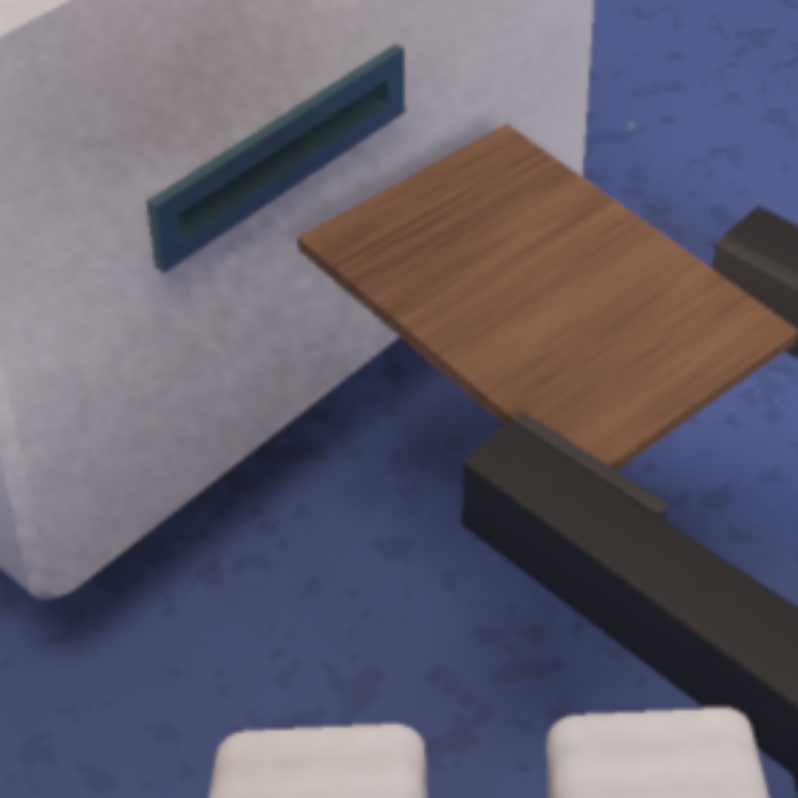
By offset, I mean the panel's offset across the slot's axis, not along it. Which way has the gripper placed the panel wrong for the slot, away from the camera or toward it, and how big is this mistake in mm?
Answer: Away from the camera, 7.8 mm.

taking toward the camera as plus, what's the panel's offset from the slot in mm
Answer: -7.8 mm

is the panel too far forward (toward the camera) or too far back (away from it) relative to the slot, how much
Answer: too far back, 7.8 mm

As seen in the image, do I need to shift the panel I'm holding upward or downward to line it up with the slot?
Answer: downward

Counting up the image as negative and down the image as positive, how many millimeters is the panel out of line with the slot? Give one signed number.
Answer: -4.7 mm

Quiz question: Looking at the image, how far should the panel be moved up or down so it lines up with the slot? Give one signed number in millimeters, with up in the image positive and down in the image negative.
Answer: -4.7 mm

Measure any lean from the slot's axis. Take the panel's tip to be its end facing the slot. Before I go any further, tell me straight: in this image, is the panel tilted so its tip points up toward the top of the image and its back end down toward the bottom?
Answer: Yes

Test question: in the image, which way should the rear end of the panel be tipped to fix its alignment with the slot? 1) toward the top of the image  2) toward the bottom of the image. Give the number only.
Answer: 1

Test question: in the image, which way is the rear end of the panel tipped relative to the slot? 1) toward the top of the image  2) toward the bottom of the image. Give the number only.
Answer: 2

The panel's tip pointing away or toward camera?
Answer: away
